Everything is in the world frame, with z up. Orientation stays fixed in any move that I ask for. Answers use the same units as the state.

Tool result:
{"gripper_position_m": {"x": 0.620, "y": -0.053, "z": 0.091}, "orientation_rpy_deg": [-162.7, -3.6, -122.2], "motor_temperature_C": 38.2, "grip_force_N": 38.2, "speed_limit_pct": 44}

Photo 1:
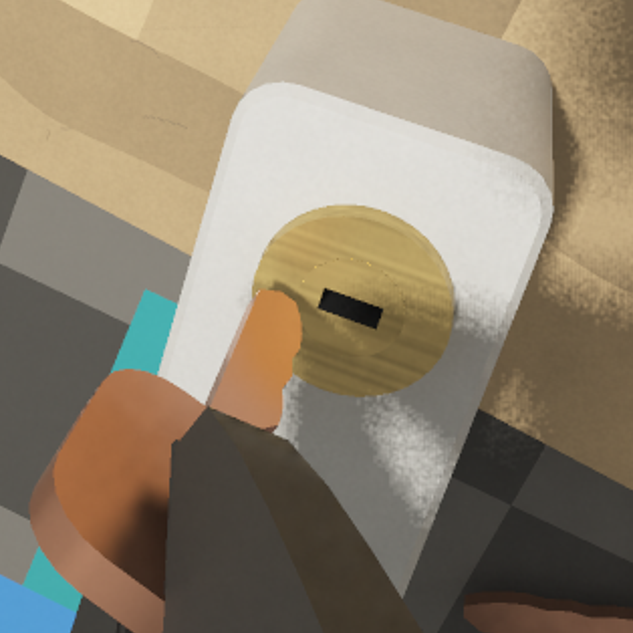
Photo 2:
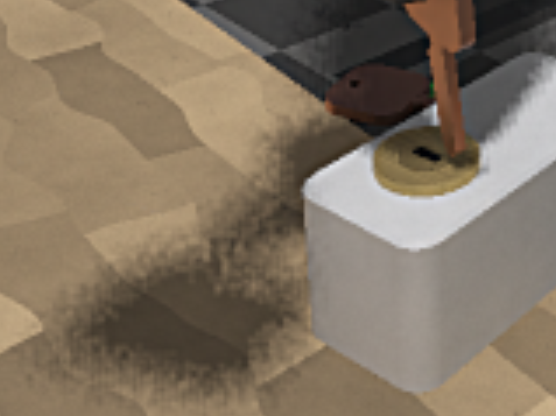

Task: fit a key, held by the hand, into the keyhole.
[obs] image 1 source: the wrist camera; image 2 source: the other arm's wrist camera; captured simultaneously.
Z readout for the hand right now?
0.091
